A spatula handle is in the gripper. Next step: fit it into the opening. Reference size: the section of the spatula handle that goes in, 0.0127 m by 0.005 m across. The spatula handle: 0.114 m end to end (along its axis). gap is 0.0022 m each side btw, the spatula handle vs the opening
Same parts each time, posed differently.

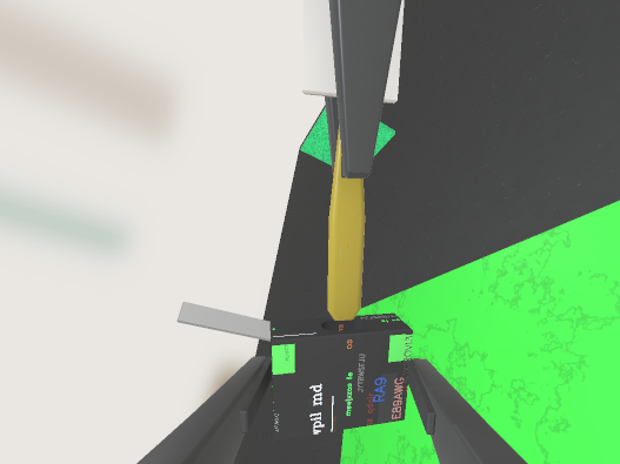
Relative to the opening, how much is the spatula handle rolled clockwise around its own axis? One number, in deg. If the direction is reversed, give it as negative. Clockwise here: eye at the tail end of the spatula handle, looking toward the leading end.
0.0
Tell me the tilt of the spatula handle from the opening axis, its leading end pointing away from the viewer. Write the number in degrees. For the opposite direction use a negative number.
0.0
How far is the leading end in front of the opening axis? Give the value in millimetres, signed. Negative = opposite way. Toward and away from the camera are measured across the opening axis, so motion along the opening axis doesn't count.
0
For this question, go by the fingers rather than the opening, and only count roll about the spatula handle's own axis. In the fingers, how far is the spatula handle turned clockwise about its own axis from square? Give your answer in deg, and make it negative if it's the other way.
0.0
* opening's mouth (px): [343, 324]
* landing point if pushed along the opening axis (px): [343, 324]

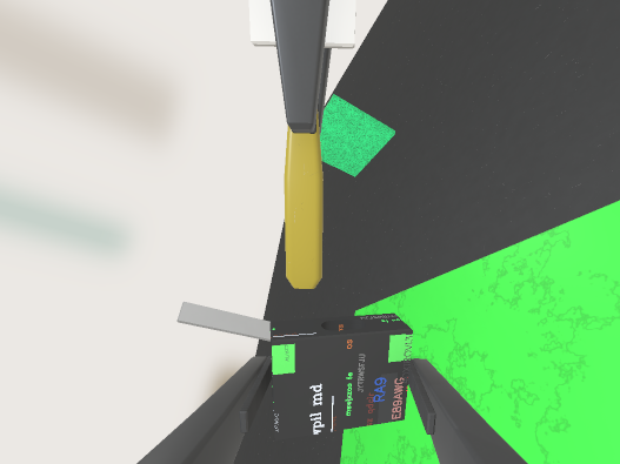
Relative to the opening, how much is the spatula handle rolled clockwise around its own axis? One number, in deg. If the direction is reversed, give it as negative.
16.0
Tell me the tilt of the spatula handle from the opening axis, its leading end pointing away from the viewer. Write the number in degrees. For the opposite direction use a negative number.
0.0
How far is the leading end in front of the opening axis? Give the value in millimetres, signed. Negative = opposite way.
2
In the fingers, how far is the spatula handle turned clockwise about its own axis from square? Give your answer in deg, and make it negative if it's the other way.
0.0
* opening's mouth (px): [343, 324]
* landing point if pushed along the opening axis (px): [304, 326]

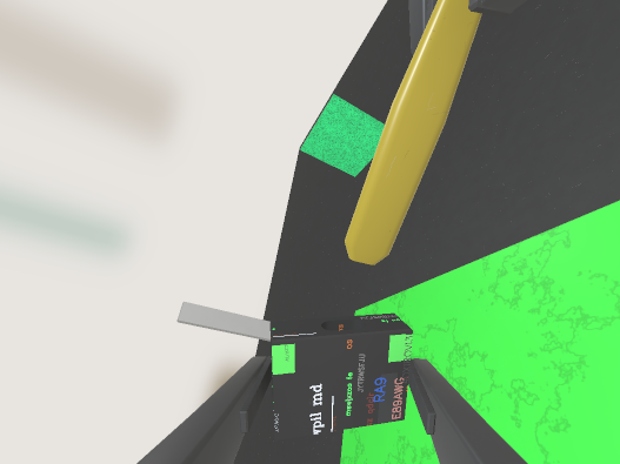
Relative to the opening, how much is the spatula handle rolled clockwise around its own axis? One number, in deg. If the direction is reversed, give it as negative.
3.9
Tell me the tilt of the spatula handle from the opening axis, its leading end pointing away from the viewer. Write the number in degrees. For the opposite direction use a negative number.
12.4
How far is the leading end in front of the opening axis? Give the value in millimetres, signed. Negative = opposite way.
27
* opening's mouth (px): [343, 324]
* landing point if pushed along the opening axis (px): [357, 361]

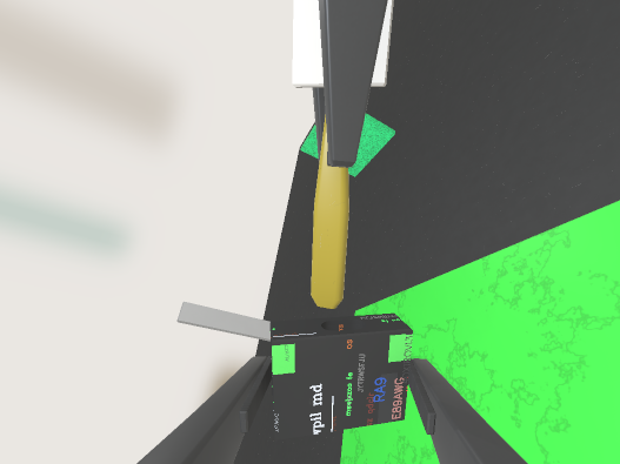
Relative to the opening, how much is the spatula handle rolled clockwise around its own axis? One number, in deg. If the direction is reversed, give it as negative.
31.7
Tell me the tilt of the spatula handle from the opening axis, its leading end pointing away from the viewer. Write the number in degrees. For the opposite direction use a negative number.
1.3
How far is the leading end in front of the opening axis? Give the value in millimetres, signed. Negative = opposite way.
-3
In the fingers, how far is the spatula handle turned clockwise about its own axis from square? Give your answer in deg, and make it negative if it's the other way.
31.7
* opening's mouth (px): [343, 324]
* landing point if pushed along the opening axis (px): [326, 320]

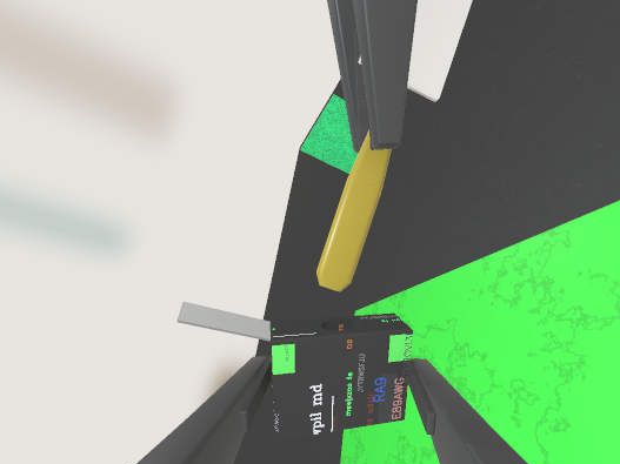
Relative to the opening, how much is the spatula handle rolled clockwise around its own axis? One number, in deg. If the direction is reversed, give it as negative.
4.0
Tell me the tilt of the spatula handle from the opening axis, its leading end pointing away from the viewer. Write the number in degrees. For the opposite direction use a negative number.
-14.4
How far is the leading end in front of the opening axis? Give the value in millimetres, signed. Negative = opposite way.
6
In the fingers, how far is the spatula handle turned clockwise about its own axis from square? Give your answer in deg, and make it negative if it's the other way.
6.6
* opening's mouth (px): [343, 324]
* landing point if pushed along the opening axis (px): [329, 331]

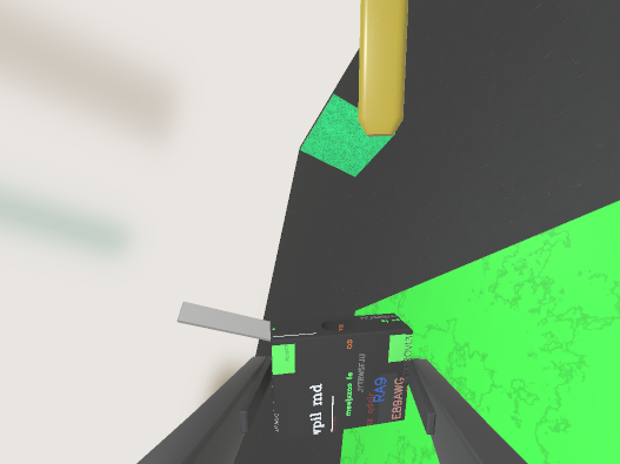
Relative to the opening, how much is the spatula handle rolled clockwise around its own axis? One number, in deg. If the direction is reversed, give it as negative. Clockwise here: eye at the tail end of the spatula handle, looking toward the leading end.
25.1
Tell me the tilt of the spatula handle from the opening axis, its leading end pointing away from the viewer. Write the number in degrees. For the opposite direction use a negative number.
-3.7
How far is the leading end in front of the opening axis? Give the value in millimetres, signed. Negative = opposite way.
12
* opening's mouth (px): [343, 324]
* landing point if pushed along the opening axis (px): [368, 339]
